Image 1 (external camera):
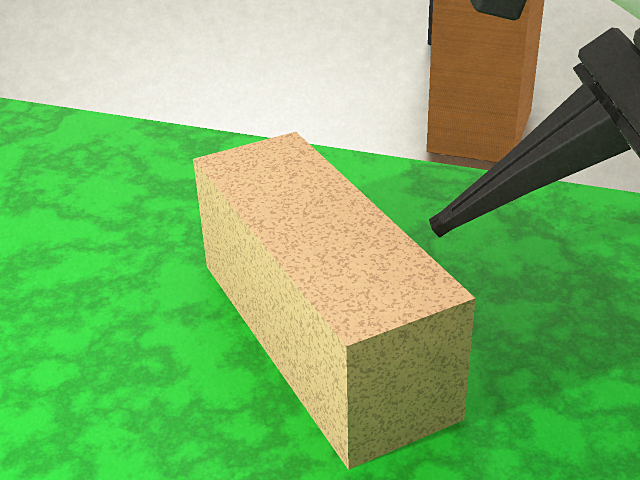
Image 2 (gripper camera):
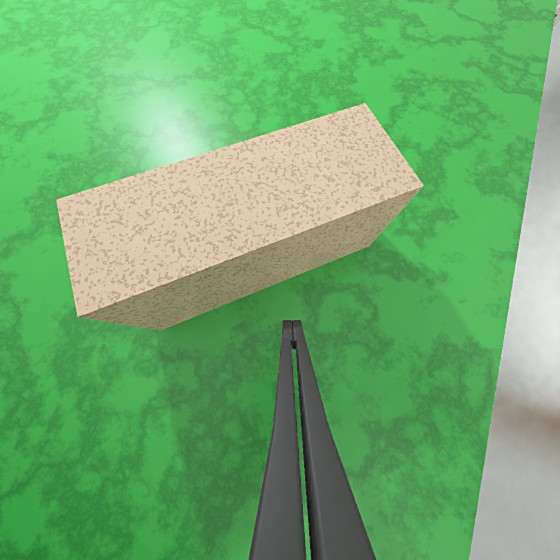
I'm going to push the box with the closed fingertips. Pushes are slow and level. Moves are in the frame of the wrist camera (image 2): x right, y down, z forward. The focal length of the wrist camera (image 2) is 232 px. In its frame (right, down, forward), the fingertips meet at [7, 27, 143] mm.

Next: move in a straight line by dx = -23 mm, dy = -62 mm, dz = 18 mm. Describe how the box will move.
It slides along with almost no turn.

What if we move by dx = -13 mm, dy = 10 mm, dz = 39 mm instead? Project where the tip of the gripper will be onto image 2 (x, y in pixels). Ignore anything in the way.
[272, 327]

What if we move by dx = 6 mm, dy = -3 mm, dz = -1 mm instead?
[301, 319]

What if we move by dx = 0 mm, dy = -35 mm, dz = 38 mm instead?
[289, 270]
